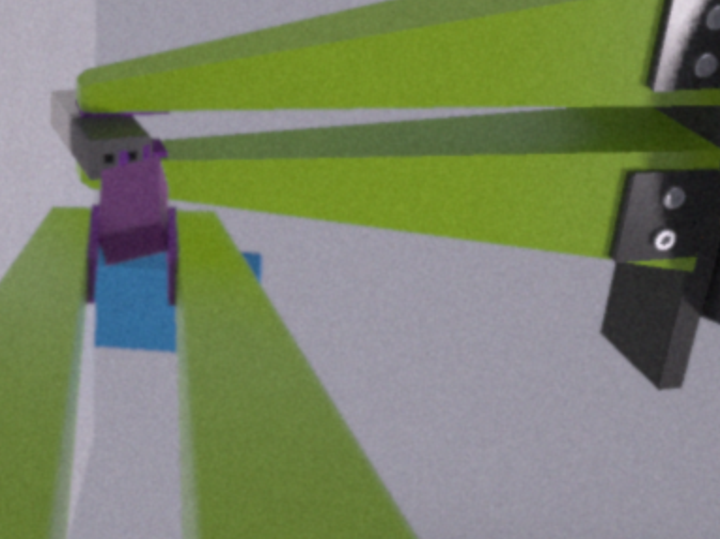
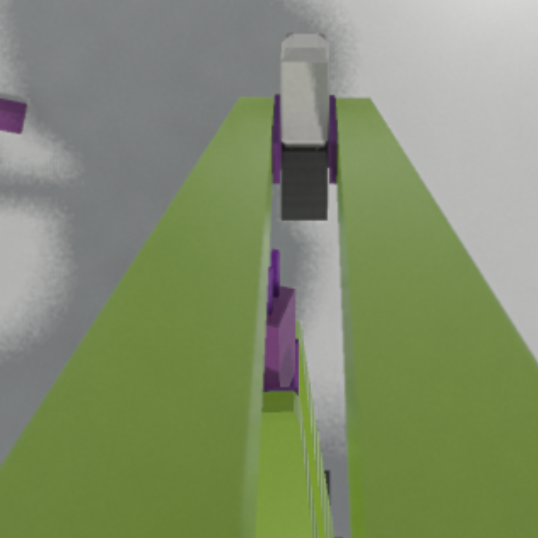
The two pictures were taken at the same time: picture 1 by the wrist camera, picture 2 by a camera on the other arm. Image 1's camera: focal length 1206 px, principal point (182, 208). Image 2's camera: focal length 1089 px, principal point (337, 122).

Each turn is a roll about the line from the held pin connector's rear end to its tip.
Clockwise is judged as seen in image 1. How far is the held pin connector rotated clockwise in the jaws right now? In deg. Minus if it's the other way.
-16.9
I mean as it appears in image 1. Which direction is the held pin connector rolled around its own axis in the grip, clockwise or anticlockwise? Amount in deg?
anticlockwise, 16.9°
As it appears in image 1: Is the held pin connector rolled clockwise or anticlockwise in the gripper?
anticlockwise
